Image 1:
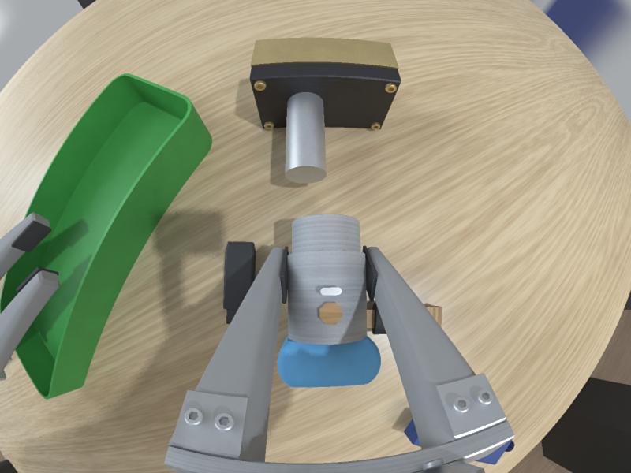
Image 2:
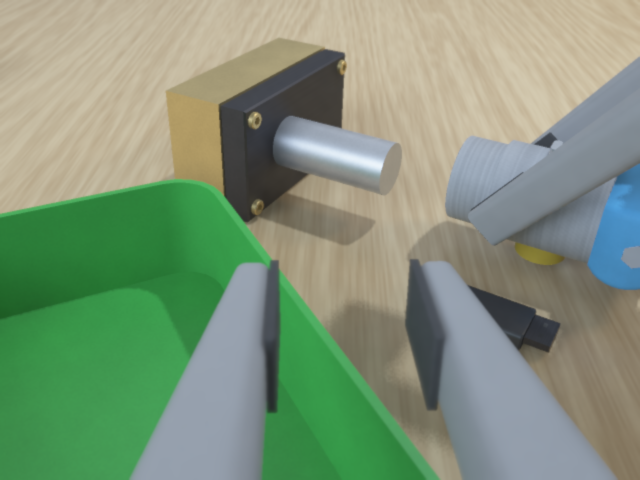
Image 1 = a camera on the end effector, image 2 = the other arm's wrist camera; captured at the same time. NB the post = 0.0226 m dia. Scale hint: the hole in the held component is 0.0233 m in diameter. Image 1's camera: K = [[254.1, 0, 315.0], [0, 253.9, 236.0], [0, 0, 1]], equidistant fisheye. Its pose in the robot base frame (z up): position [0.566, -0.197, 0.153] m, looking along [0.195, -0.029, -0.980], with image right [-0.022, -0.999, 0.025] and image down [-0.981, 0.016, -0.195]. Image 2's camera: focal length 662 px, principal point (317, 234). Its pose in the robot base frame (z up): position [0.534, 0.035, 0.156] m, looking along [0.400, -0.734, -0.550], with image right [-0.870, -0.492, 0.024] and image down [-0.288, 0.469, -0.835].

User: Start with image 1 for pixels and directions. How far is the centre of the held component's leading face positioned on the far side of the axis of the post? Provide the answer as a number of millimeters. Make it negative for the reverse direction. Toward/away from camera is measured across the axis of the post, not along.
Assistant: 0.5
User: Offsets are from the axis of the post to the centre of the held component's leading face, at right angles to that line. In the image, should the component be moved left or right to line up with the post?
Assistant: Left
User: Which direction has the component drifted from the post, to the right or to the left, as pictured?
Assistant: It has drifted to the right.
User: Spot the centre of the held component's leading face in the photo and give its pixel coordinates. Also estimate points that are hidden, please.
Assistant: (325, 223)
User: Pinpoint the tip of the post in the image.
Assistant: (305, 175)
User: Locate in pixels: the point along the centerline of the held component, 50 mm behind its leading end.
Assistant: (327, 322)
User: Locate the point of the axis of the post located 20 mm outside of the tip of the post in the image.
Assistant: (306, 210)
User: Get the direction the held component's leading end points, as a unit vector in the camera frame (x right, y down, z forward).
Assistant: [-0.01, -0.98, 0.20]
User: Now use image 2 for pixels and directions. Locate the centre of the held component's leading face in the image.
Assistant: (460, 176)
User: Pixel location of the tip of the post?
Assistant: (390, 169)
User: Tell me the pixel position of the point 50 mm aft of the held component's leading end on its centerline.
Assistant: (586, 210)
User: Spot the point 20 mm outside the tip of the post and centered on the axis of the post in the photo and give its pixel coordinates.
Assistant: (436, 181)
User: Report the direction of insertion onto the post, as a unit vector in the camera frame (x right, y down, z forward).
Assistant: [-0.87, -0.29, 0.40]
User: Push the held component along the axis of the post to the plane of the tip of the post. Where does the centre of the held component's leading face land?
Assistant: (400, 160)
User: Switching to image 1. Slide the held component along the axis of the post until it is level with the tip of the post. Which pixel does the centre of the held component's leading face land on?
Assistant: (324, 175)
